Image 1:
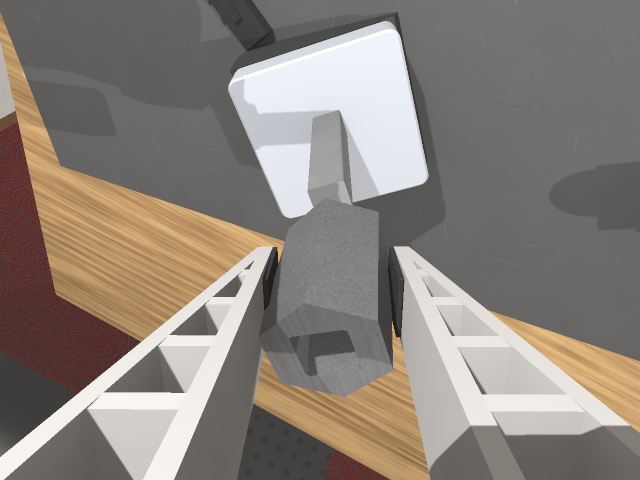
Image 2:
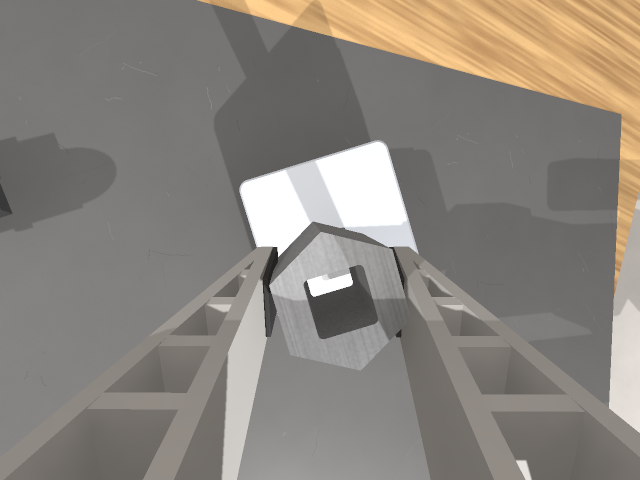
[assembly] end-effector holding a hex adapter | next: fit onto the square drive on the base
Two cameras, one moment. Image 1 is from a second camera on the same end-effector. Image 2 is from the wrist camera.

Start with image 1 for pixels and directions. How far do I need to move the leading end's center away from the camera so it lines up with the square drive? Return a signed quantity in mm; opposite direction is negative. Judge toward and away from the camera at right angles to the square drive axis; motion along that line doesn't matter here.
1
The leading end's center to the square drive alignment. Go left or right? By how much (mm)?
2 mm left
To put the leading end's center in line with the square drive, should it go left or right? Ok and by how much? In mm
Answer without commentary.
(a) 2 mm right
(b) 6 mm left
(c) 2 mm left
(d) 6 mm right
c
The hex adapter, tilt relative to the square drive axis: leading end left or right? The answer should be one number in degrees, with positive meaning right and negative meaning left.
5
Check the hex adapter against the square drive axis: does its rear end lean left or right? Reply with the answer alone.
Left
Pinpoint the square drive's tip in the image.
(330, 201)
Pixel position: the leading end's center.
(339, 241)
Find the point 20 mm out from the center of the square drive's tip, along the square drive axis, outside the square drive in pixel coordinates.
(331, 236)
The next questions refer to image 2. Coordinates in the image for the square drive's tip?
(335, 258)
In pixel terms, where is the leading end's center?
(326, 270)
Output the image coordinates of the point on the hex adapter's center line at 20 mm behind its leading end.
(332, 282)
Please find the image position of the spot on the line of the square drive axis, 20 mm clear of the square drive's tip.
(335, 266)
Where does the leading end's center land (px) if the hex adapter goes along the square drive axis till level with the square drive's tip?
(328, 260)
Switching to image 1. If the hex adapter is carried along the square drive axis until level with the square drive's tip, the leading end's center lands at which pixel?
(338, 199)
